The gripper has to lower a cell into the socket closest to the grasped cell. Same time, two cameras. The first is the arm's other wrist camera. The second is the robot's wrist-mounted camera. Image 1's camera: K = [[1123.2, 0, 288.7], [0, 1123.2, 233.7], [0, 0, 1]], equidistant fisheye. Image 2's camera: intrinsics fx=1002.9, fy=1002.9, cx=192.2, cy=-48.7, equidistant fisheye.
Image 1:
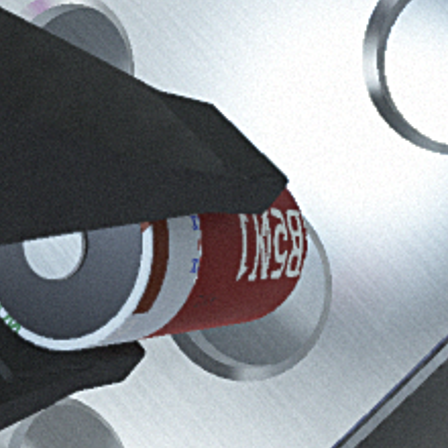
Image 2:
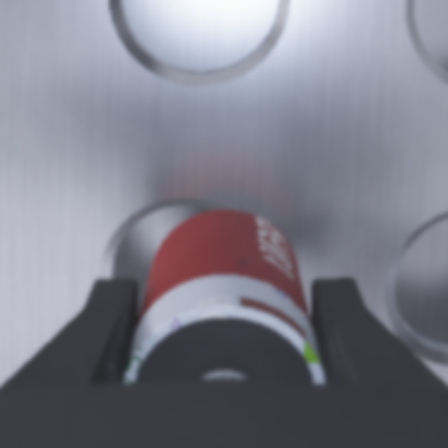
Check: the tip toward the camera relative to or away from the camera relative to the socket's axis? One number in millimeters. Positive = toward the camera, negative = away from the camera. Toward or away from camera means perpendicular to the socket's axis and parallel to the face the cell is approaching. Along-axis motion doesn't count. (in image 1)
+2.8
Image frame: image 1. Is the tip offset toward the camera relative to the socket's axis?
yes
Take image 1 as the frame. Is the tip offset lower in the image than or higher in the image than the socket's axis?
higher
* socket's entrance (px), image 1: (241,286)
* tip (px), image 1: (232,242)
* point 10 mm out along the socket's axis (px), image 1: (215,288)
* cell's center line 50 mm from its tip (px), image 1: (58,243)
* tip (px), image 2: (224,279)
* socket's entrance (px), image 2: (187,282)
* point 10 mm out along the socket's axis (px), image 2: (184,300)
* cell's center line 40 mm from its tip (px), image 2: (224,369)
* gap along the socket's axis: 8.2 mm
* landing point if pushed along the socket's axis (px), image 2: (225,265)
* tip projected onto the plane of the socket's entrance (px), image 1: (253,242)
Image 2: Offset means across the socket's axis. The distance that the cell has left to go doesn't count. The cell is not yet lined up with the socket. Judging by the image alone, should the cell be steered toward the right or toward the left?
Toward the left
